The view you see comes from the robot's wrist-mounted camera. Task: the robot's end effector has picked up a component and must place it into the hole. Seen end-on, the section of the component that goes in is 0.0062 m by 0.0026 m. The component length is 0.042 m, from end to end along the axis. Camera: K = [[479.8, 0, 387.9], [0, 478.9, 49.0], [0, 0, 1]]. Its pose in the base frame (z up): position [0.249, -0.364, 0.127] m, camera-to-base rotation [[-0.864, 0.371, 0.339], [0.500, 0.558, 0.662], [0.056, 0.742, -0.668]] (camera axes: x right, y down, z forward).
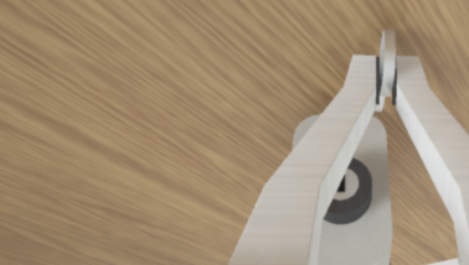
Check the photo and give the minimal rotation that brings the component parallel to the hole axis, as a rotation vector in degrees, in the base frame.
[3, -2, 4]

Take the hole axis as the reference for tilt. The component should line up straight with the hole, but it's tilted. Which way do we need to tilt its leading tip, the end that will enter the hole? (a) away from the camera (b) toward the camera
b

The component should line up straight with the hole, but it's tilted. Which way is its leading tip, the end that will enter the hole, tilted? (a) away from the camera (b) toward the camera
a

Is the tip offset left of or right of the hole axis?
right

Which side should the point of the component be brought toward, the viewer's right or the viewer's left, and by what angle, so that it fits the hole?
The viewer's right, 4°

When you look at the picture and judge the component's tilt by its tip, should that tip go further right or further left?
The tip should go further right.

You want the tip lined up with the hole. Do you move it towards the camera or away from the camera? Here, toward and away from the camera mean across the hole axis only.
towards

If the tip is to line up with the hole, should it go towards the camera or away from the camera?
towards

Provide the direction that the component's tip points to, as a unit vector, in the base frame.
[0.59, 0.81, -0.07]

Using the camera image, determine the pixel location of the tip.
x=378, y=109

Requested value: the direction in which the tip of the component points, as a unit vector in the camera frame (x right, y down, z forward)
[-0.11, 0.62, 0.78]

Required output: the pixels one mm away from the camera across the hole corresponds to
2.6

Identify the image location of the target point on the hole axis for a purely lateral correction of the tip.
x=341, y=183

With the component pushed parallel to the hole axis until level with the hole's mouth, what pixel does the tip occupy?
x=378, y=109
